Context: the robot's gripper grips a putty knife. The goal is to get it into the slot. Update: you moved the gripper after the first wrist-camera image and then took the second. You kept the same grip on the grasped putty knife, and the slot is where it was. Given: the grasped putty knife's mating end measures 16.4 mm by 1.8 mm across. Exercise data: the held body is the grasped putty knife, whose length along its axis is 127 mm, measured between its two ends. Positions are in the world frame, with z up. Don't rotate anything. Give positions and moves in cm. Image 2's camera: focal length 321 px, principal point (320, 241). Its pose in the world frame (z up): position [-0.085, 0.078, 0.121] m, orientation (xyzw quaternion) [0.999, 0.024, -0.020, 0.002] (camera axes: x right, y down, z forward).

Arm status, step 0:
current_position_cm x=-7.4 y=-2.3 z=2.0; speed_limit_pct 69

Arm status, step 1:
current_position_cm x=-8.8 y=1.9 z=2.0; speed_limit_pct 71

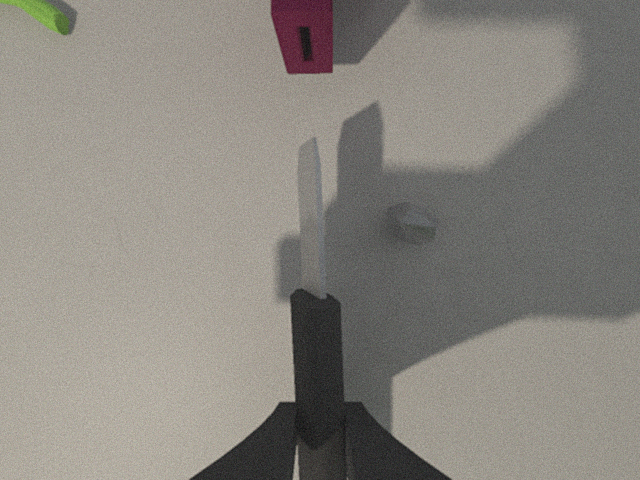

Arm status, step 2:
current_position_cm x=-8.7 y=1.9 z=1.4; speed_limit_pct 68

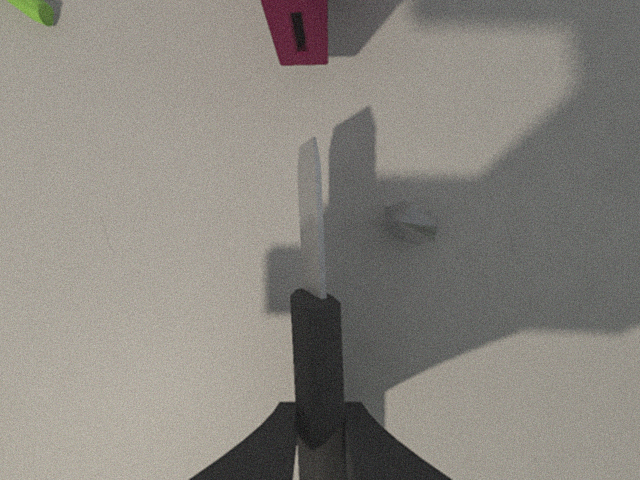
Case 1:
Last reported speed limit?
68%
